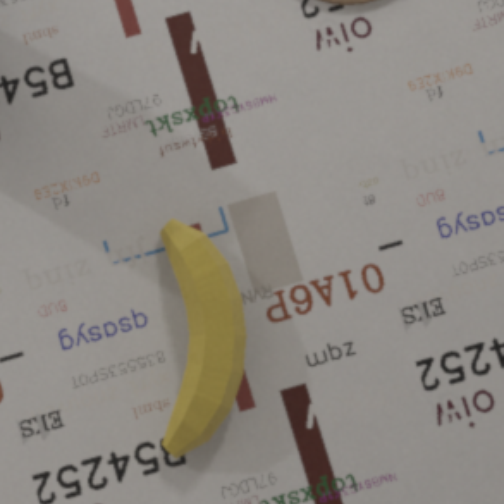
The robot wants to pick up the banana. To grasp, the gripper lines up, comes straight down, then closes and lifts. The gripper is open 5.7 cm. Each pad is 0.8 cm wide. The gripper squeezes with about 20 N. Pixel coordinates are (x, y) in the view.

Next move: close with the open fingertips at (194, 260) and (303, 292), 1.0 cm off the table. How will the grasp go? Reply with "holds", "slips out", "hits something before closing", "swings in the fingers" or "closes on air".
hits something before closing
